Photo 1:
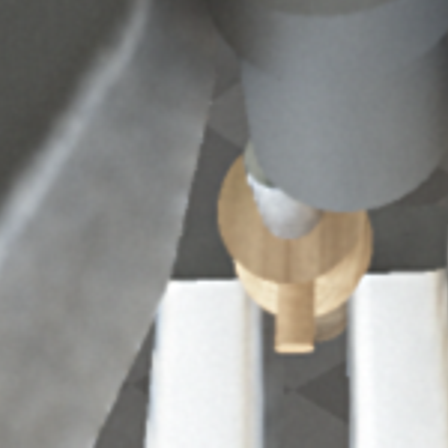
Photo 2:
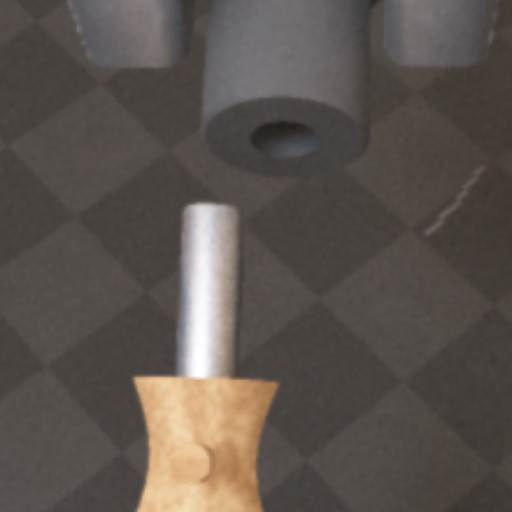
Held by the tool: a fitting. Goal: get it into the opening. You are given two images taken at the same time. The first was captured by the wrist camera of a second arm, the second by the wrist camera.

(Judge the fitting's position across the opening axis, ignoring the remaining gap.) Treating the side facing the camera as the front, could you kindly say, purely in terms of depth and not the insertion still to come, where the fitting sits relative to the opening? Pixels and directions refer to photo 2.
Behind it
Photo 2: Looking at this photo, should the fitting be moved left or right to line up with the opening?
It should be moved right.
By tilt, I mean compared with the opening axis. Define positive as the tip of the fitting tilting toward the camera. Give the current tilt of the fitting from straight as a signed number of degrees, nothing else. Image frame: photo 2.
18
